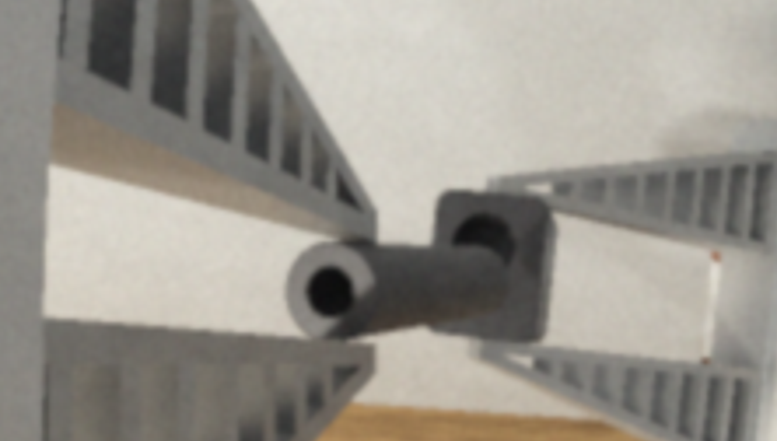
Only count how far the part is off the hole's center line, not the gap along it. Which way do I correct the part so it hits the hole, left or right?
left
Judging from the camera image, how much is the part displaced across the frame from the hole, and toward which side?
1.8 mm toward the right
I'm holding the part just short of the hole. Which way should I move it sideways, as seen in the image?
Left.
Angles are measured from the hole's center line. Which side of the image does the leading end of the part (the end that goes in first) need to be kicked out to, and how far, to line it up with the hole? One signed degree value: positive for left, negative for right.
8°
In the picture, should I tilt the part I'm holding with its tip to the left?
Yes
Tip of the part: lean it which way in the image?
Left
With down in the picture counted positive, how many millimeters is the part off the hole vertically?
9.9 mm
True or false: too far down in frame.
True
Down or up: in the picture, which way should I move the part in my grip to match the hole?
up
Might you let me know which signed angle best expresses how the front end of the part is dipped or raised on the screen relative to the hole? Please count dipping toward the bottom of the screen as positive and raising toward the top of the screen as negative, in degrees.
-4°
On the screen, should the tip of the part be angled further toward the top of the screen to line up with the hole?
No
